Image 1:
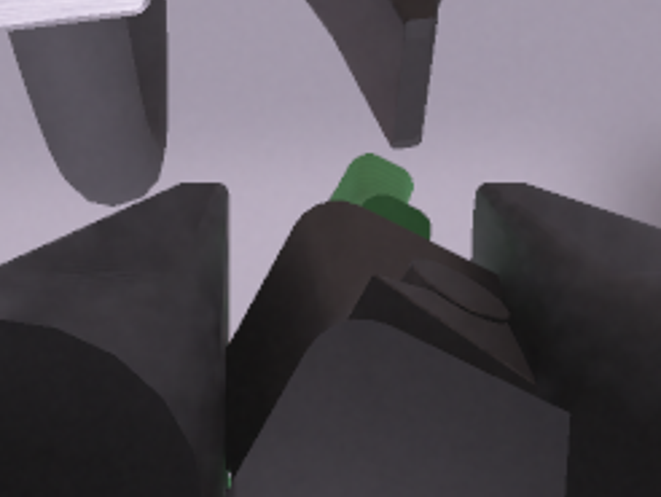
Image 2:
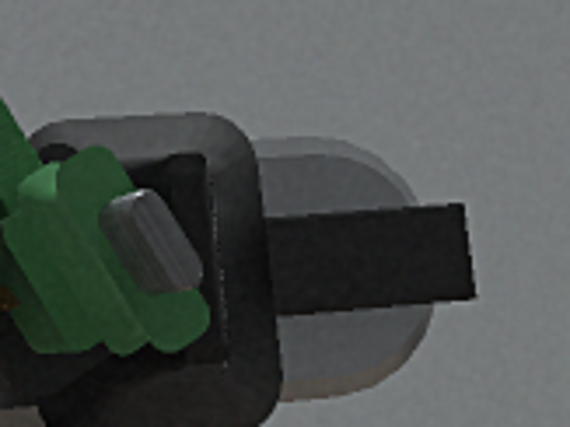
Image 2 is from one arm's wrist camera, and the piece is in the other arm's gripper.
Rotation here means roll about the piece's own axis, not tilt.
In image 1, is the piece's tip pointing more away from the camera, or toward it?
Away
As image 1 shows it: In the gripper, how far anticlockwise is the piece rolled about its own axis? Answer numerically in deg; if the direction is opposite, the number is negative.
-27
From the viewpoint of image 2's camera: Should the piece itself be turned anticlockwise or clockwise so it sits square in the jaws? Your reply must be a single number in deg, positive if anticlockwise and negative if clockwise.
-27
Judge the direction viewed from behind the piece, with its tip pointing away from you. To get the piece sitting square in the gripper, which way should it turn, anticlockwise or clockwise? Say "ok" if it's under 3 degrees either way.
Anticlockwise
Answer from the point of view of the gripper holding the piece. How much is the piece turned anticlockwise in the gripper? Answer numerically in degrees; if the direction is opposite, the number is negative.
-27
